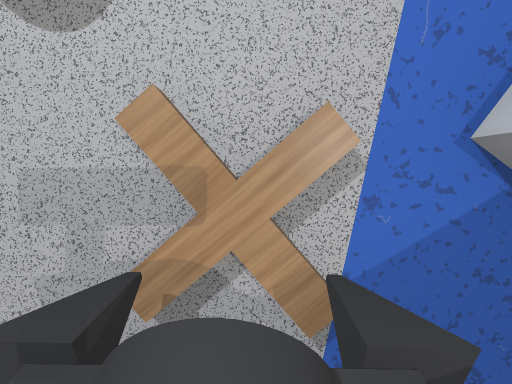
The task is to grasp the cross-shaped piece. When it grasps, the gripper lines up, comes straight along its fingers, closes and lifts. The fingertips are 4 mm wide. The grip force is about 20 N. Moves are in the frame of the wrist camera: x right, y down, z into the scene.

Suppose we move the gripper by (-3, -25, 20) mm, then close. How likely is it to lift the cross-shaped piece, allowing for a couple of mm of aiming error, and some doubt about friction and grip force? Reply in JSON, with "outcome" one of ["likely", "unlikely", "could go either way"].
{"outcome": "likely"}

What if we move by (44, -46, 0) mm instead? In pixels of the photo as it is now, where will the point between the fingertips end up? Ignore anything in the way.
(332, 171)

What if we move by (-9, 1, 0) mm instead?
(214, 277)

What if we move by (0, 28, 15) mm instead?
(236, 322)

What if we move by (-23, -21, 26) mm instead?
(195, 223)
